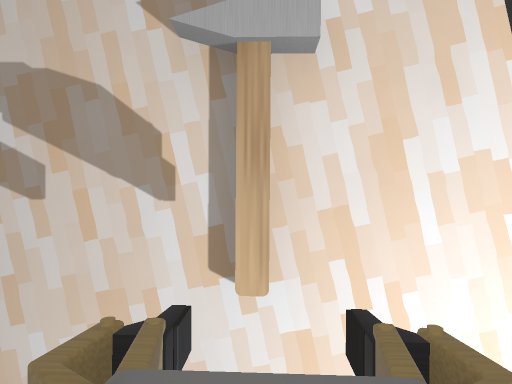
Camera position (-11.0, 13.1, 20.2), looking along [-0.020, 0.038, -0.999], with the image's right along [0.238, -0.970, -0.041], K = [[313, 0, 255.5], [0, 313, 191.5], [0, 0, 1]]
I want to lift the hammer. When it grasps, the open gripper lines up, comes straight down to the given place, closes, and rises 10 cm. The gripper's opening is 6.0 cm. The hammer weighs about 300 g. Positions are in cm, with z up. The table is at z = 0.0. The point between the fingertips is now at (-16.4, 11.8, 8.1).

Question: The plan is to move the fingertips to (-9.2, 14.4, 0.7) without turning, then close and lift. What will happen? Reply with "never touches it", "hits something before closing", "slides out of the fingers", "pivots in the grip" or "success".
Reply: success

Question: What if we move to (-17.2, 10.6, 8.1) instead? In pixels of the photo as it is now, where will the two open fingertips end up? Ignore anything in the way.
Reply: (216, 356) and (371, 361)

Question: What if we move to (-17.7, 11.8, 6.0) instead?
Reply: (195, 336) and (327, 340)
